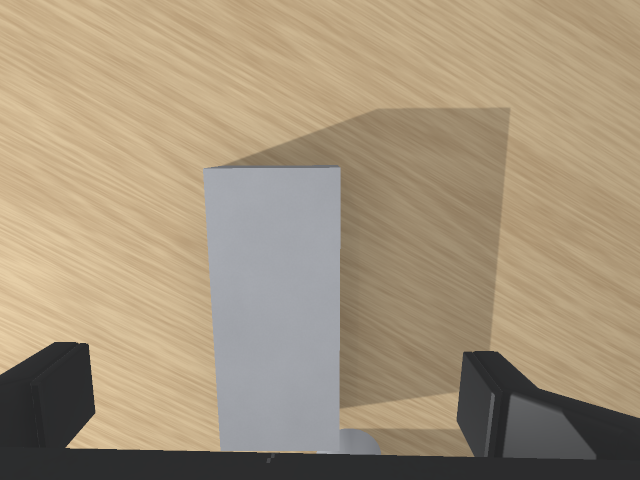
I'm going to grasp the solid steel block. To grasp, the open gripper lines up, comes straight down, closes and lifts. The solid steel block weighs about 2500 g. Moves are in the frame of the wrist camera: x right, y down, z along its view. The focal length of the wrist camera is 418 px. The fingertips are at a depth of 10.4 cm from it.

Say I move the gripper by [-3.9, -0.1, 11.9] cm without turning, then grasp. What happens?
A finger hits the solid steel block on the way in.

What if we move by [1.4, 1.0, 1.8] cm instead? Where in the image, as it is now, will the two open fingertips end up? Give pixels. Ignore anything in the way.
[173, 393] and [485, 400]

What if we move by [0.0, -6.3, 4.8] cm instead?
[165, 161] and [414, 166]
